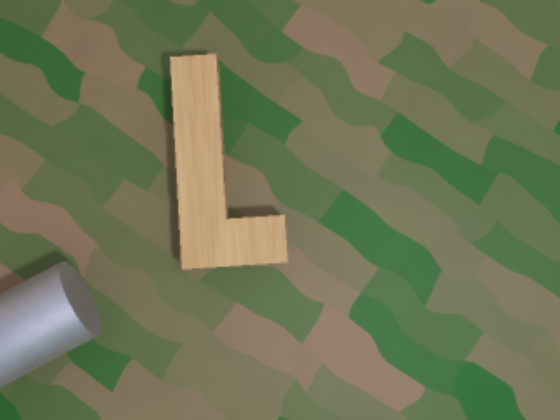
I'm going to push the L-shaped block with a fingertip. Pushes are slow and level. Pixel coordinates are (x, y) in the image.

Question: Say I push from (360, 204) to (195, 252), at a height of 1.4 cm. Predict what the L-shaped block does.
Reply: It slides, and turns clockwise by about 40° (seen from above).
